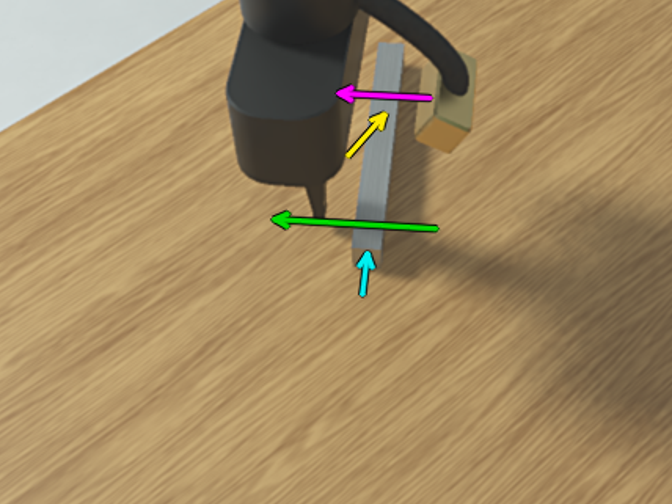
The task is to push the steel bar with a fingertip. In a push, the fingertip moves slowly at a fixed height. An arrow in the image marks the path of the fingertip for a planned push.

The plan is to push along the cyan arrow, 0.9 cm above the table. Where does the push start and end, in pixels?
From [362, 294] to [367, 253]

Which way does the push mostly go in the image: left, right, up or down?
up

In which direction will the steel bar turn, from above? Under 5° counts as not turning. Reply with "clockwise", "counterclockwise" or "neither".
neither
